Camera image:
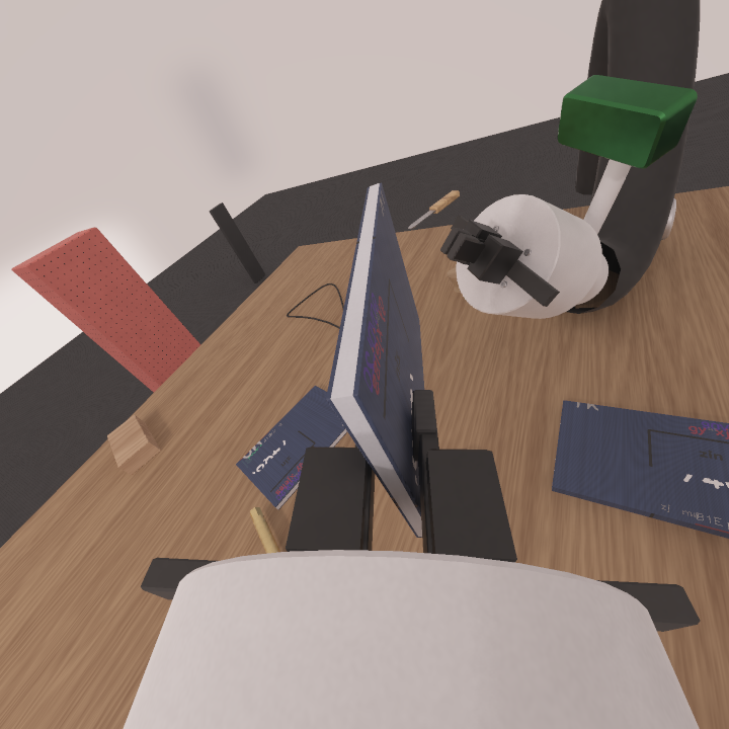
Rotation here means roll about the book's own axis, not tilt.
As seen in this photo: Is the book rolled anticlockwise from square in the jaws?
Yes

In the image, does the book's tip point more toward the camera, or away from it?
Away
